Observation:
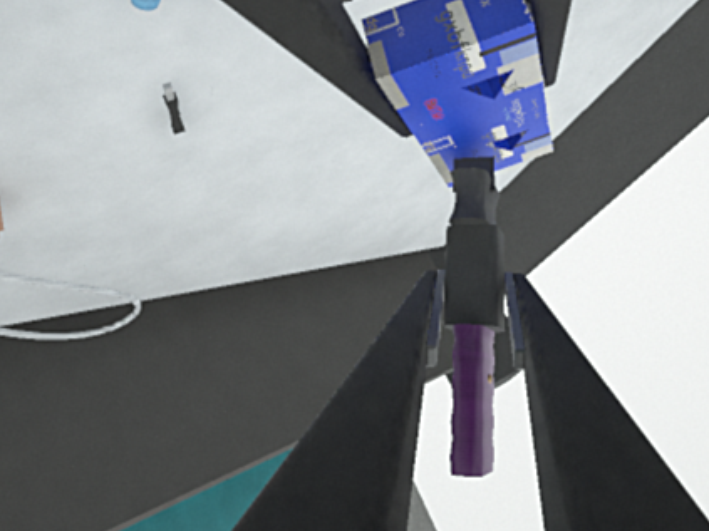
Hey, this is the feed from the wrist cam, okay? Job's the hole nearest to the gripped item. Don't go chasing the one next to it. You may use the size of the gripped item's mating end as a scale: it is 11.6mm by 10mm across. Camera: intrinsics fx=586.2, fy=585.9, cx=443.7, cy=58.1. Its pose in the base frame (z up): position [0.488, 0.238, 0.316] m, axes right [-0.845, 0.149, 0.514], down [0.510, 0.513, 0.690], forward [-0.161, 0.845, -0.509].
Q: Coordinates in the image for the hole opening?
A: (508, 142)

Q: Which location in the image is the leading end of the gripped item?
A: (476, 161)

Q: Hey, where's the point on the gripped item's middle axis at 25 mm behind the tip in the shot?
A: (475, 253)

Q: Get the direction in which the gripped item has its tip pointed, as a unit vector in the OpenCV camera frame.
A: [0.04, -0.86, 0.50]

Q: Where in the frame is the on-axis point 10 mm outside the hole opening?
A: (520, 174)

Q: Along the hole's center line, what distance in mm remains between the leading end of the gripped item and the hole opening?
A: 2 mm

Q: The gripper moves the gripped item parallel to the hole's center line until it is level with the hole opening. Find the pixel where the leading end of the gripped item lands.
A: (474, 155)

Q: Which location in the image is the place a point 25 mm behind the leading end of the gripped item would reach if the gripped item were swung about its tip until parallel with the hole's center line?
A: (505, 248)

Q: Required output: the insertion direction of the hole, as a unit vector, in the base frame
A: [-0.27, 0.00, -0.96]

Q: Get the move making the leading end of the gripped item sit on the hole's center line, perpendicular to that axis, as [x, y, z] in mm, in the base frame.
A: [-9.7, -1.3, 2.7]

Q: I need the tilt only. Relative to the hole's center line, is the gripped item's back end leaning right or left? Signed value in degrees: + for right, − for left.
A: -18

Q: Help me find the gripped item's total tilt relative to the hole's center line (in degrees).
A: 18

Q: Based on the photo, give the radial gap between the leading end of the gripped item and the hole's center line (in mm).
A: 10
